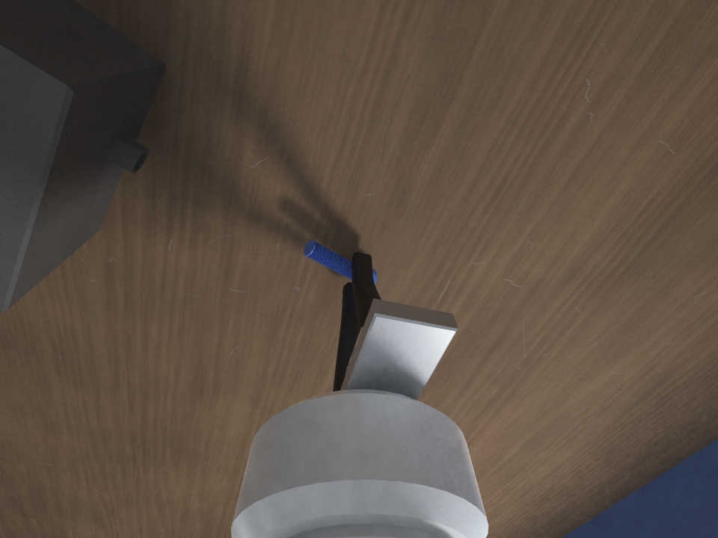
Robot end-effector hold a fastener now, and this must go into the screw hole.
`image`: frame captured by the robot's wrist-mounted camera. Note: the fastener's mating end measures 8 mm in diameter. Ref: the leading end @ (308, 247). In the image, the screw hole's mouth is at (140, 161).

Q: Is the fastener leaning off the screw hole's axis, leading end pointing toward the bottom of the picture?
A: yes
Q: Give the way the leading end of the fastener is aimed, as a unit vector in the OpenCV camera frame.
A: [-0.70, -0.39, -0.60]
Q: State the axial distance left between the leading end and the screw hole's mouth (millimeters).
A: 70.7 mm
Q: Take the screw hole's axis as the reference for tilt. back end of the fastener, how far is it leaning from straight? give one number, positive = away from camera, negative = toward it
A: +14.4°
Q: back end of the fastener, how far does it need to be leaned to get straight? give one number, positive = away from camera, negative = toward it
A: -14.4°
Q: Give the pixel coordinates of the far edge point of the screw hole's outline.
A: (143, 162)
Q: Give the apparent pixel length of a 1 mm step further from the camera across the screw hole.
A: 0.7
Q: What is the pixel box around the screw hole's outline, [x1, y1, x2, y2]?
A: [134, 151, 147, 170]
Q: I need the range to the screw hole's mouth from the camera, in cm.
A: 15.9 cm
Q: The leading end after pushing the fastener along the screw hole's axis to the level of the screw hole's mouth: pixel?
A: (146, 151)
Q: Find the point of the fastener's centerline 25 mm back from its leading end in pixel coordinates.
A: (349, 269)
